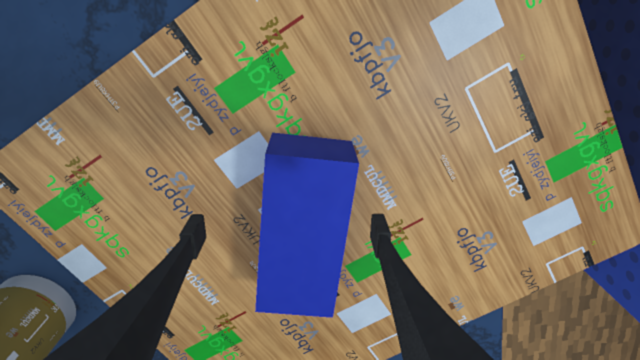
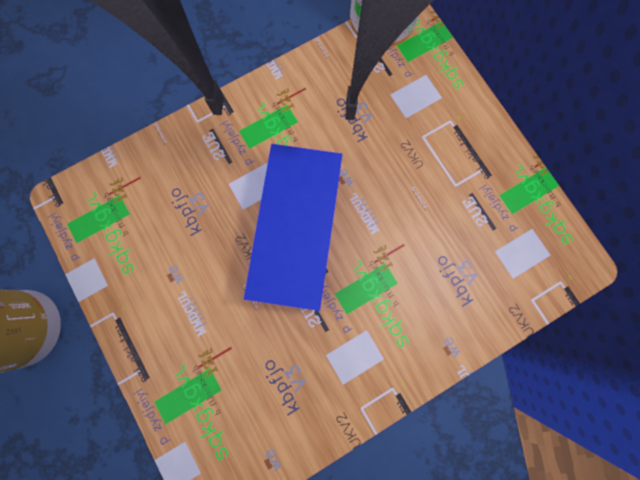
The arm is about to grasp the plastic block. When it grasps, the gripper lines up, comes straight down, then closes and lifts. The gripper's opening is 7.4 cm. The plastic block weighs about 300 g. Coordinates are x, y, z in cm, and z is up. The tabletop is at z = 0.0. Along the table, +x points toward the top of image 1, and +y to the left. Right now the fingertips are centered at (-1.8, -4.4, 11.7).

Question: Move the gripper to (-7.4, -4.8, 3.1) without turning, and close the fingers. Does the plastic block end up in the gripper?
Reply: Yes

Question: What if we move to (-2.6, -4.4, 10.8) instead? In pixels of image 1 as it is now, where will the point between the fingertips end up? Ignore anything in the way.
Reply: (290, 232)

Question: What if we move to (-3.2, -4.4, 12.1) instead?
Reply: (289, 258)
